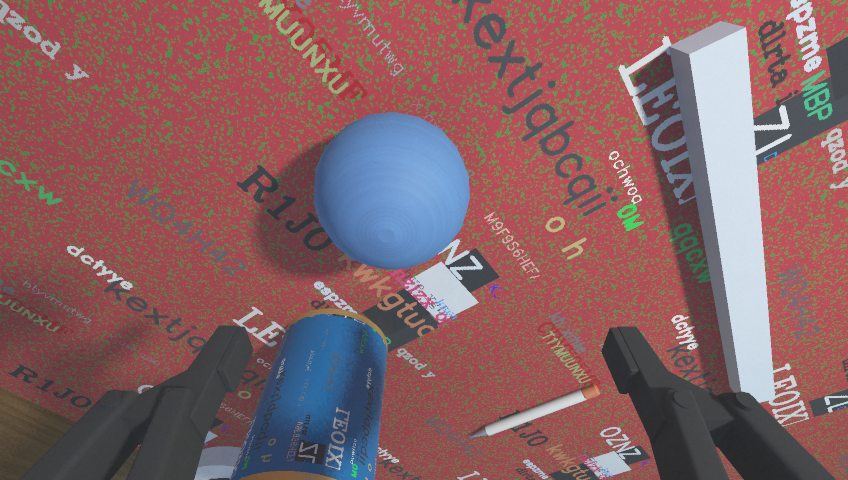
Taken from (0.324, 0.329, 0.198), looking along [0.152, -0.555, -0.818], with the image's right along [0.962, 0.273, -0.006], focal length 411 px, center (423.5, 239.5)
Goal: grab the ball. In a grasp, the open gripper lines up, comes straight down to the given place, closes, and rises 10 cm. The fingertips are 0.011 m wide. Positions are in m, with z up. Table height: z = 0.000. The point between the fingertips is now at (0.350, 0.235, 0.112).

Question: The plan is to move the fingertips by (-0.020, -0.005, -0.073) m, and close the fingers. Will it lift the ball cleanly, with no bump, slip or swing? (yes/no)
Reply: yes

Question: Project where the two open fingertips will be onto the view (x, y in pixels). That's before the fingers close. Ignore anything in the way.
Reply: (260, 211) and (501, 211)

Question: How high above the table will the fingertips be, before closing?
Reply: 0.039 m
